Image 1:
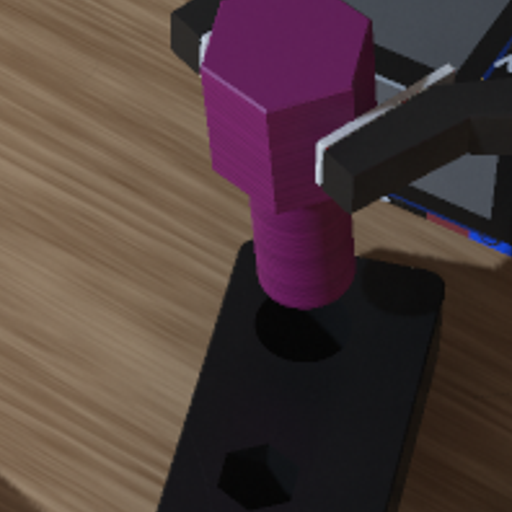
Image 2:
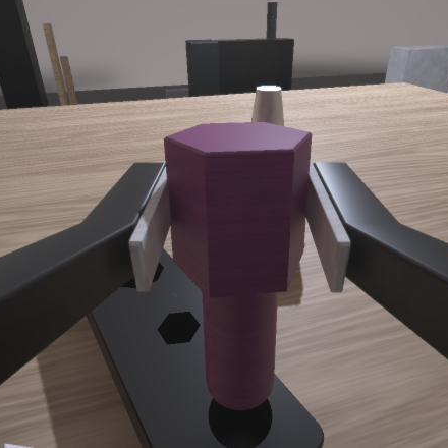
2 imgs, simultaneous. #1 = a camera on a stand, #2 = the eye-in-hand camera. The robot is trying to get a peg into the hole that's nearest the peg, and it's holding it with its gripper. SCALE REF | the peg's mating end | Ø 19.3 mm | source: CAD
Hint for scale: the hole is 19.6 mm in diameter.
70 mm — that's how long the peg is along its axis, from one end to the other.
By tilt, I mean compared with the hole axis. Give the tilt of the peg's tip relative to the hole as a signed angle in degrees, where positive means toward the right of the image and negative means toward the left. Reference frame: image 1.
+5°

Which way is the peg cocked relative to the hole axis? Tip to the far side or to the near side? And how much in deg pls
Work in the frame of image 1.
4° to the far side

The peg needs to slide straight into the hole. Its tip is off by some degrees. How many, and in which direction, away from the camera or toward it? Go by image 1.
4 degrees, away from the camera.
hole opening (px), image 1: (303, 324)
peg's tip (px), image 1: (306, 268)
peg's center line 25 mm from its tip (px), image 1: (299, 192)
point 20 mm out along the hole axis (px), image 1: (306, 260)
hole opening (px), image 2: (240, 413)
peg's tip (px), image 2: (240, 376)
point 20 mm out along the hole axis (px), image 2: (240, 371)
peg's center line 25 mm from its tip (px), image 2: (239, 304)
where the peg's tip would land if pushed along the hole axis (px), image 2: (240, 413)
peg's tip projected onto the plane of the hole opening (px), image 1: (303, 324)

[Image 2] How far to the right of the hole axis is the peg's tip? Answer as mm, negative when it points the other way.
0.0
